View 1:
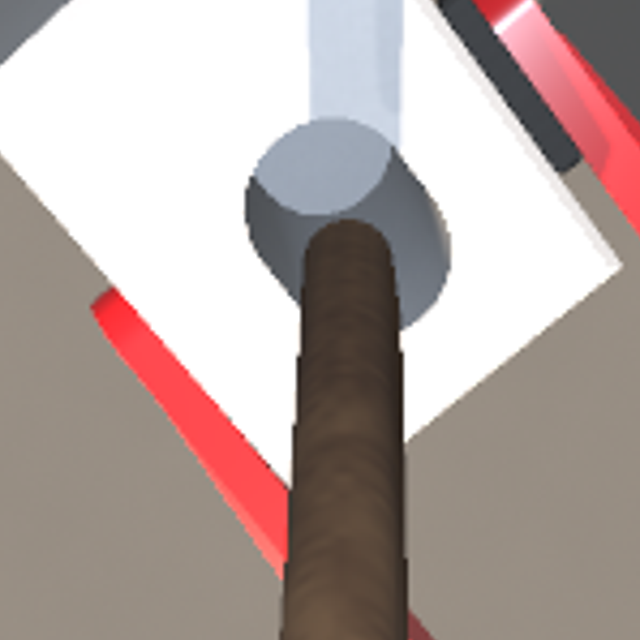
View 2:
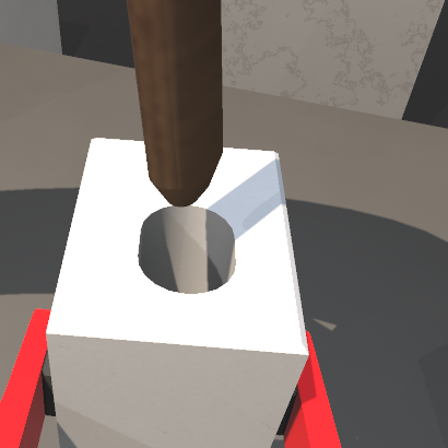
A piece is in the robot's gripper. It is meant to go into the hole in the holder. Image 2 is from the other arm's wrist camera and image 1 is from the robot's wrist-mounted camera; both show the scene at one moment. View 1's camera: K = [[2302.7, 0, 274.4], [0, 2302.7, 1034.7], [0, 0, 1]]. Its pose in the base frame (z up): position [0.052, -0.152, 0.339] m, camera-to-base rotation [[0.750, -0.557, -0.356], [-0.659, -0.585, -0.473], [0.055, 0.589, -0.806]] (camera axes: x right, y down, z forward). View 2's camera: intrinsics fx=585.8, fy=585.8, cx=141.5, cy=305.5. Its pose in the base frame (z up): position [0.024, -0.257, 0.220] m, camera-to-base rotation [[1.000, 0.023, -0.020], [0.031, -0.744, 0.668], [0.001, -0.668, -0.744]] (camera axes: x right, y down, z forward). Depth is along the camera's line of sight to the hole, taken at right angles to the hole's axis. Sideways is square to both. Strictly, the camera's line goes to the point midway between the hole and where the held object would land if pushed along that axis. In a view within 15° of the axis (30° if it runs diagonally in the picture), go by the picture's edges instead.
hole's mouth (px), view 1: (349, 232)
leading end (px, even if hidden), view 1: (353, 272)
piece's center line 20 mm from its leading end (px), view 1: (351, 397)
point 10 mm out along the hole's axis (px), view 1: (364, 272)
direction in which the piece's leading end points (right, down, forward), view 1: [0.03, -0.65, 0.76]
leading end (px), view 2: (188, 190)
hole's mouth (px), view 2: (187, 246)
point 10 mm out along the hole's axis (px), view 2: (195, 182)
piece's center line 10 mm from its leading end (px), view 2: (183, 113)
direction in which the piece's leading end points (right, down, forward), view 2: [0.11, 0.67, 0.73]
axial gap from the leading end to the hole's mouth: 9 mm
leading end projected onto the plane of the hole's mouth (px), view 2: (181, 245)
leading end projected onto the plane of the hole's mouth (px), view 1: (340, 238)
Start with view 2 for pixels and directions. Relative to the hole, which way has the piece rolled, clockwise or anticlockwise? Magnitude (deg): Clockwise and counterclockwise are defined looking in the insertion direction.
29 deg clockwise
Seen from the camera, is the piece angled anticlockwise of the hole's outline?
No
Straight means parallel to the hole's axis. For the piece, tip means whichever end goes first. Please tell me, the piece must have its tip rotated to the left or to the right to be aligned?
To the left.
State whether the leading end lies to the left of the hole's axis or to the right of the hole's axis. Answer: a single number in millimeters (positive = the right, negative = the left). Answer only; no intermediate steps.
-1
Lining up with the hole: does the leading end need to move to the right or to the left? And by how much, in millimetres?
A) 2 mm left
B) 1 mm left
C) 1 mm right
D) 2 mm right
C
